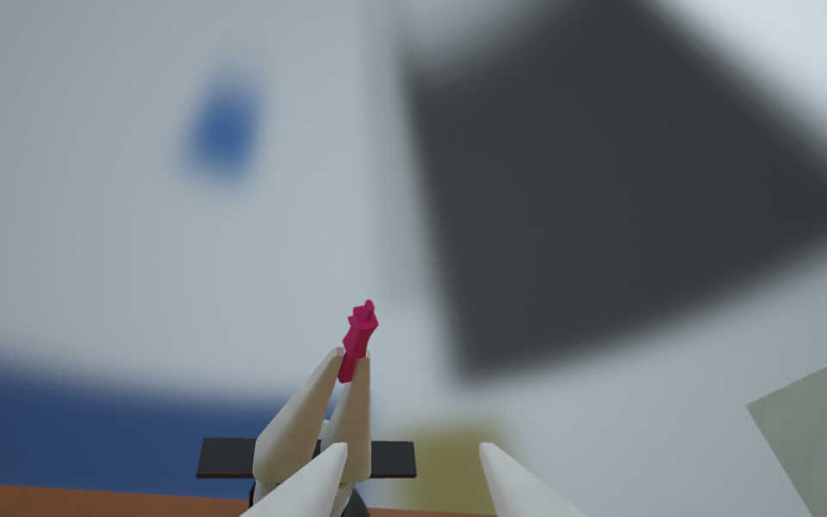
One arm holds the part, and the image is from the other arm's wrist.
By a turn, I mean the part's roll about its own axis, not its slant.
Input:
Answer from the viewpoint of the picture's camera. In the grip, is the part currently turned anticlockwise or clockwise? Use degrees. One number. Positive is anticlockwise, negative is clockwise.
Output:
17
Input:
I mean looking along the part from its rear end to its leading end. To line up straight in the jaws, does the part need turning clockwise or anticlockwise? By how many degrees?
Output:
Anticlockwise, 17 degrees
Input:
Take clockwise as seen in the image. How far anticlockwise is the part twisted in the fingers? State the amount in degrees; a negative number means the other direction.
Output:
17
